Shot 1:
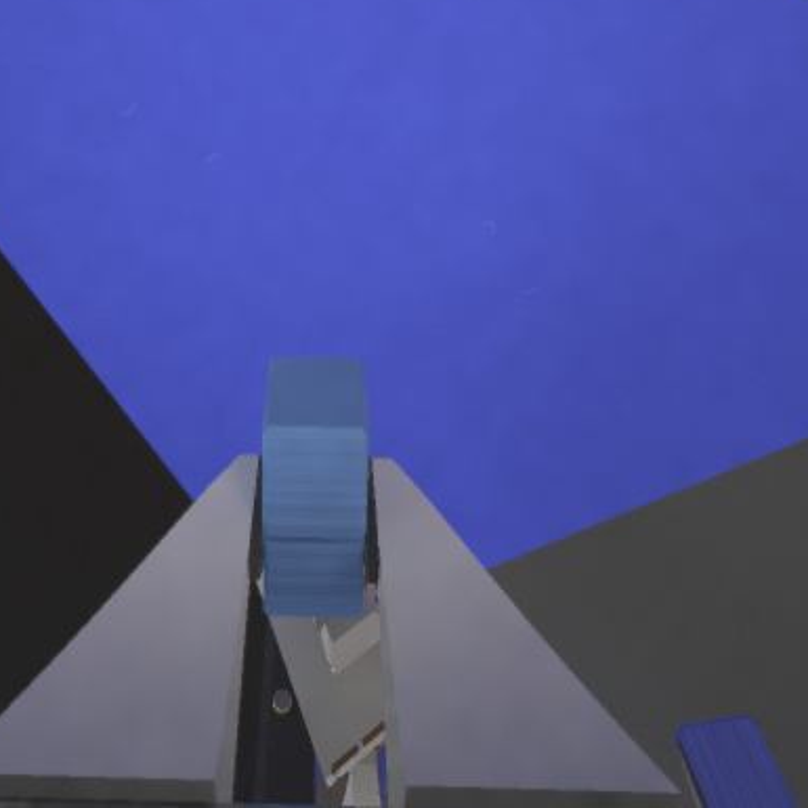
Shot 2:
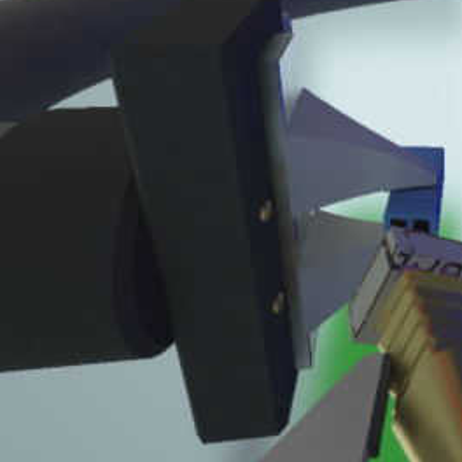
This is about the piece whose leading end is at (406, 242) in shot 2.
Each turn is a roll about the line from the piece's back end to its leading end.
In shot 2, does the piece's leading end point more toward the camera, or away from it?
Away
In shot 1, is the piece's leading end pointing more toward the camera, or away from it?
Toward
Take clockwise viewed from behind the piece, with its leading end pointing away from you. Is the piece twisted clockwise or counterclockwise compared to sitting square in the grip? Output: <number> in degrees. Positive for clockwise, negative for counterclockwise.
27
